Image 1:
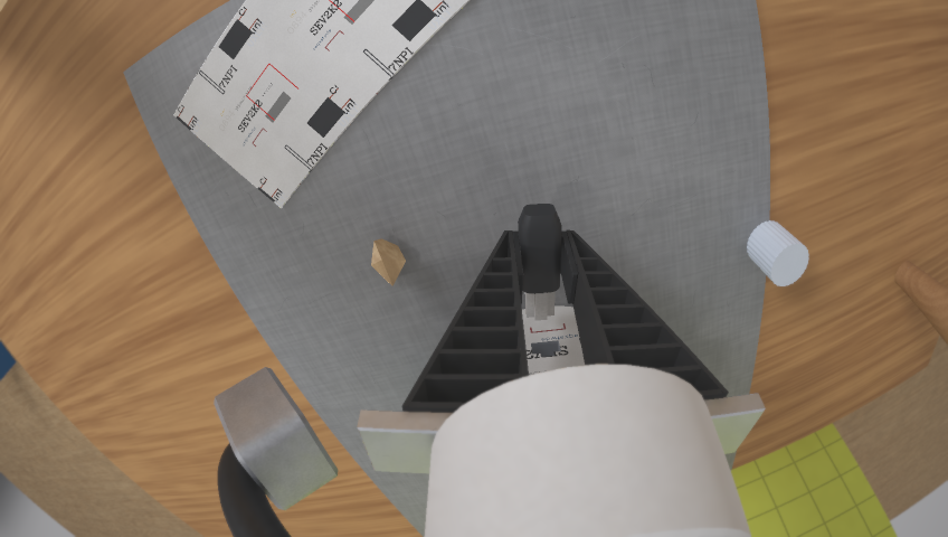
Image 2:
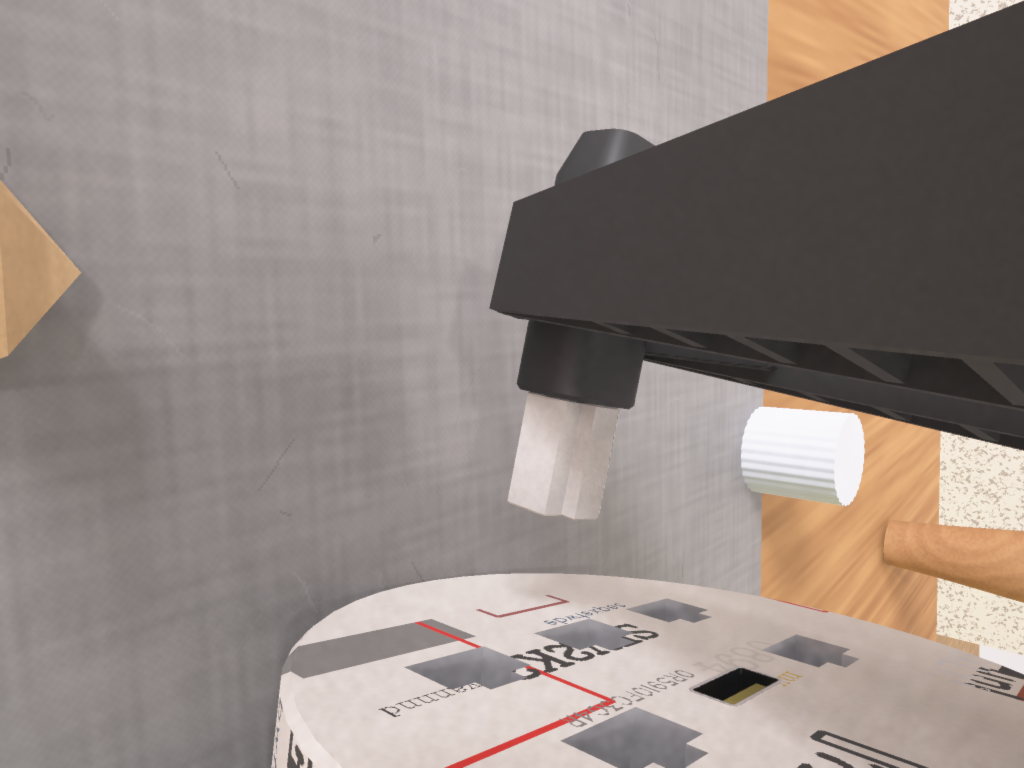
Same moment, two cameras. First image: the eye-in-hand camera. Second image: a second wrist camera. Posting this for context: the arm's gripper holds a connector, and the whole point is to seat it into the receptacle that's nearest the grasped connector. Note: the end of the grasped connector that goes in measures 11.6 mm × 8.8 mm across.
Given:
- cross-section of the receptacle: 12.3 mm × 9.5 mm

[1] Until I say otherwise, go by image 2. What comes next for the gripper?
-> Tilt the connector's tail end 5° left and 3° away from the camera, pivoting on its tip. Shift the connector 6 mm right and 2 mm towards the camera. Then slide it straight in.
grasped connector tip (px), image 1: (539, 311)
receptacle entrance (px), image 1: (545, 347)
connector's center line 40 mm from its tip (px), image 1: (539, 231)
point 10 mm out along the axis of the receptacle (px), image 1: (545, 329)
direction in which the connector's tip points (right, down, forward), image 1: [0.09, 0.79, 0.60]
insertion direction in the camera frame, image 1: [0.11, 0.85, 0.52]
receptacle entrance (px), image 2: (585, 633)
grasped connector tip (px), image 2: (553, 509)
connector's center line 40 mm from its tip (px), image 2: (610, 214)
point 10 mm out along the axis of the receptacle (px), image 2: (592, 556)
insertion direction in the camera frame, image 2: [-0.10, 0.99, -0.03]
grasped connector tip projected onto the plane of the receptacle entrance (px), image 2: (543, 623)
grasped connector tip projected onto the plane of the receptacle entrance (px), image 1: (540, 338)

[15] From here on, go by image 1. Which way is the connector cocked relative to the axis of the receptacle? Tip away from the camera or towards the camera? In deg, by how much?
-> away, 6°

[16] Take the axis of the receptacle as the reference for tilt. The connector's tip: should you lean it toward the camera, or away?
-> toward
